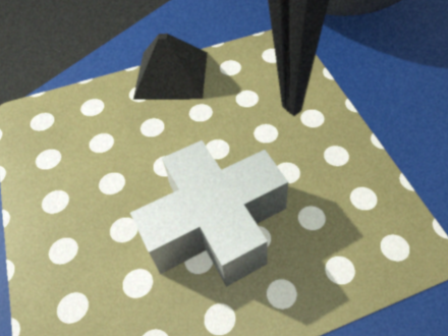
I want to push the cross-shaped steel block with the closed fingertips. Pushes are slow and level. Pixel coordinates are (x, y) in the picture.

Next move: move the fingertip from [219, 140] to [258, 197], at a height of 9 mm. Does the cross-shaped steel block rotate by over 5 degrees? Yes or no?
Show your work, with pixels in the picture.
In the picture, it goes mostly down.
The center of mass is at [213, 210]. Projected to the push's height, it's at [214, 216].
The push's line passes right of the center of mass.
Pushing down, right of the center of mass, turns it clockwise.
Answer: Yes
